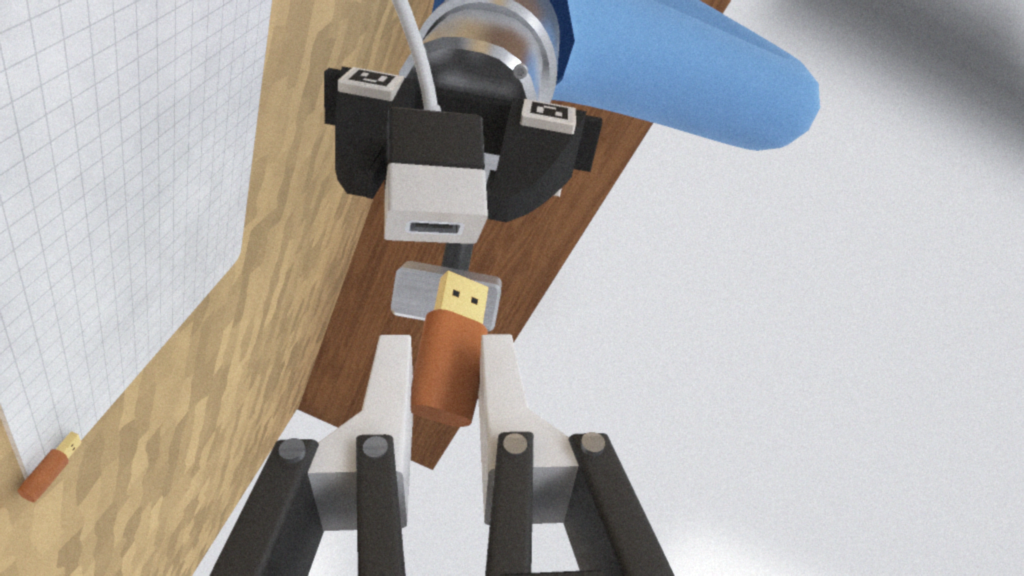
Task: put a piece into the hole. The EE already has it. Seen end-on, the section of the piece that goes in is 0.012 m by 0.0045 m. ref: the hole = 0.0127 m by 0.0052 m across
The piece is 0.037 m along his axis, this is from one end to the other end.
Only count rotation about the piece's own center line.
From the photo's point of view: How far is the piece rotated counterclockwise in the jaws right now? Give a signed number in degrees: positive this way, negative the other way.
-26
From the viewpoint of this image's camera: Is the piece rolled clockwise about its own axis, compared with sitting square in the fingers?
yes
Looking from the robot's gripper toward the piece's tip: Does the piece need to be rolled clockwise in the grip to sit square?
no
